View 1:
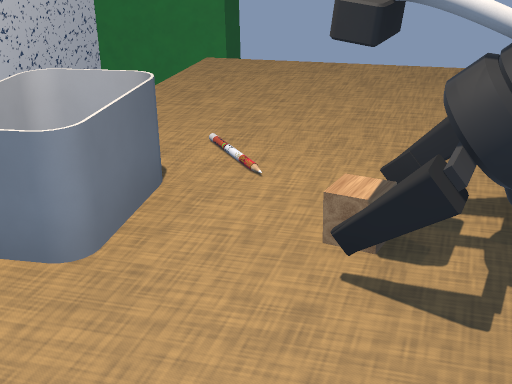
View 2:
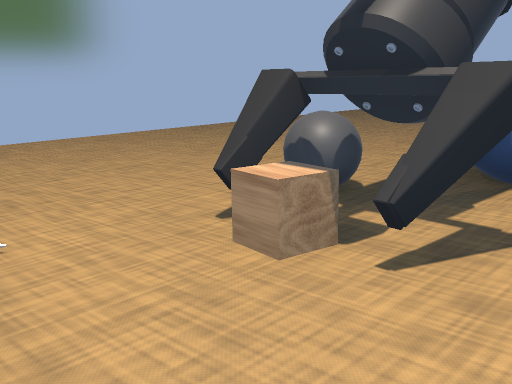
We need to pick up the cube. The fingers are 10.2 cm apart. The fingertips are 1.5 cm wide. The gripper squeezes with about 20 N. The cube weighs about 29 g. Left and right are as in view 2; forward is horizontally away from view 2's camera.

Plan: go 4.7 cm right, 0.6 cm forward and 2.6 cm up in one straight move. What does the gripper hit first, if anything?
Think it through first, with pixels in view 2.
Path of the gripper's tip: [292, 195] to [389, 138]
Height above the table: 2.3 cm to 4.9 cm
Nothing is in the way.
Answer: Nothing
